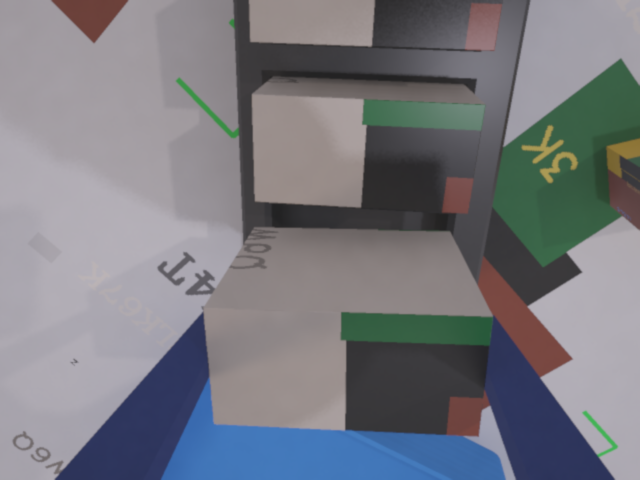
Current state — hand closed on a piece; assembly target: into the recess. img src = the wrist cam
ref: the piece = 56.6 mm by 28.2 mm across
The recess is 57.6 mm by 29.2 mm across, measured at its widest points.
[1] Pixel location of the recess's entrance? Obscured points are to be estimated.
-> x=356, y=251
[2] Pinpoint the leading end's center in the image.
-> x=350, y=273
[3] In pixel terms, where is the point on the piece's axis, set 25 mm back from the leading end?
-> x=347, y=312
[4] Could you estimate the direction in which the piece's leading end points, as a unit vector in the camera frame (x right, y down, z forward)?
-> [0.08, -0.33, 0.94]
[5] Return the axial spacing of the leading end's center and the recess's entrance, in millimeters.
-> 18.8
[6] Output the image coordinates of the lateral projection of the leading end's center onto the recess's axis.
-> x=354, y=279
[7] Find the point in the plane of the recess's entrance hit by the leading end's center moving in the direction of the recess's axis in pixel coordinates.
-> x=351, y=246
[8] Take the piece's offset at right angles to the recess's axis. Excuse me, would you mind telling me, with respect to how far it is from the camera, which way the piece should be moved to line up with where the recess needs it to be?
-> Farther from the camera
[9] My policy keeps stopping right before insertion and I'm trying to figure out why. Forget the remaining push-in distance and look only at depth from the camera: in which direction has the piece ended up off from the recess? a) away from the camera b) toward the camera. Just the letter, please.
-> b
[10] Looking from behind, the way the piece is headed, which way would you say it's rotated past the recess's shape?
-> Counterclockwise.
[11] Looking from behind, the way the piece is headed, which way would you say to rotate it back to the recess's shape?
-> Clockwise.
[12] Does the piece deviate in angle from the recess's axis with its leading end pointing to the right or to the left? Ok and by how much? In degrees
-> 0°
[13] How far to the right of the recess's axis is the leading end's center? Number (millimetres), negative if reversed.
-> -1.6
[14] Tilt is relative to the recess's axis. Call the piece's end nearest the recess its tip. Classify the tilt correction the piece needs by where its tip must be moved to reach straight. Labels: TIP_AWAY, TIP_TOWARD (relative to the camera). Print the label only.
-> TIP_TOWARD
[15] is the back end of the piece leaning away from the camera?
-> no
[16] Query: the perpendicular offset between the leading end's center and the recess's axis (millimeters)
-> 2.4
